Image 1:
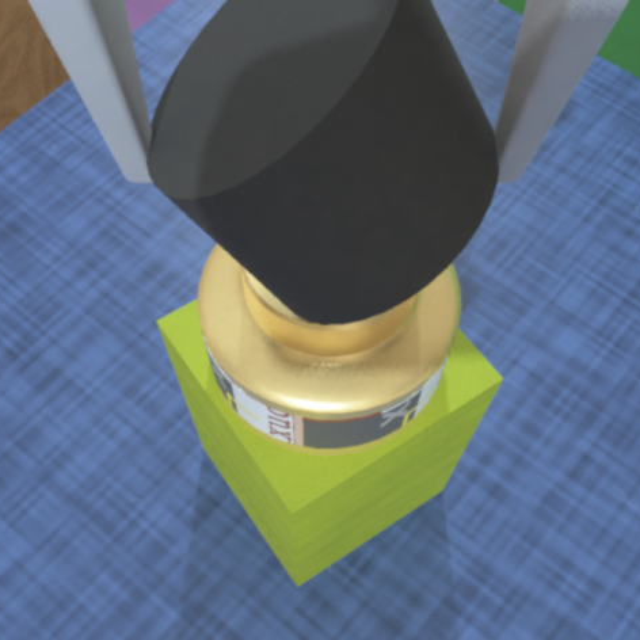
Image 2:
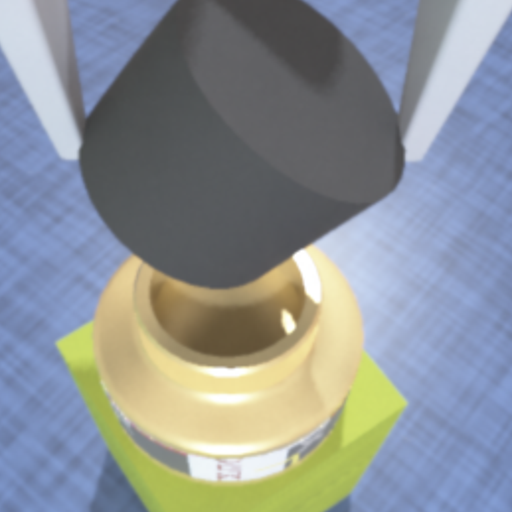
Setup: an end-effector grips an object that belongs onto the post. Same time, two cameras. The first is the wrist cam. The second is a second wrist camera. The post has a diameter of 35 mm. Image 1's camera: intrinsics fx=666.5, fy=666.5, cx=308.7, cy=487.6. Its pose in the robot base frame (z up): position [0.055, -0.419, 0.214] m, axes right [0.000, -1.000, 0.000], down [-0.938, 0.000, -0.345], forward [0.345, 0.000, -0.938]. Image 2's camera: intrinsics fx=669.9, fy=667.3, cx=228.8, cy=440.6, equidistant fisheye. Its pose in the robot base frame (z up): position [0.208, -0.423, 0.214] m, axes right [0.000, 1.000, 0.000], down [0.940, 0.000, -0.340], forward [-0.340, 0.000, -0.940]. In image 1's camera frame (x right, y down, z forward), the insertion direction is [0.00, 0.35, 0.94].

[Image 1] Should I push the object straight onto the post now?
Not yet. Tilt the object's tail end 35° right, pivoting on its leading end. Move the object 7 mm left and 8 mm away from the camera. Then slide it straight on.
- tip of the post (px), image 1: [331, 249]
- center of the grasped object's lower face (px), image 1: [375, 212]
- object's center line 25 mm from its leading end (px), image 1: [279, 86]
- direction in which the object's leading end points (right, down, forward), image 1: [0.57, 0.34, 0.75]
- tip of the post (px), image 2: [227, 287]
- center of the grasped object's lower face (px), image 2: [189, 180]
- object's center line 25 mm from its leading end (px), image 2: [284, 94]
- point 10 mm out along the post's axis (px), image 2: [227, 256]
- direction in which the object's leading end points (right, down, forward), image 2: [-0.57, 0.22, 0.79]
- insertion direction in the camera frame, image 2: [0.00, 0.34, 0.94]
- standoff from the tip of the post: 19 mm
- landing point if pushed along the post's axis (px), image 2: [194, 248]
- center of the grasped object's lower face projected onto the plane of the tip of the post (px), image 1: [365, 289]
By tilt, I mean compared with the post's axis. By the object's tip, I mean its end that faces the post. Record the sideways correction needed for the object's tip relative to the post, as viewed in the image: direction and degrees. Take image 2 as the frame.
Right, 34°
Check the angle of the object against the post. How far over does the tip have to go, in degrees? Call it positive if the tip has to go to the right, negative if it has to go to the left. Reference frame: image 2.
+34°
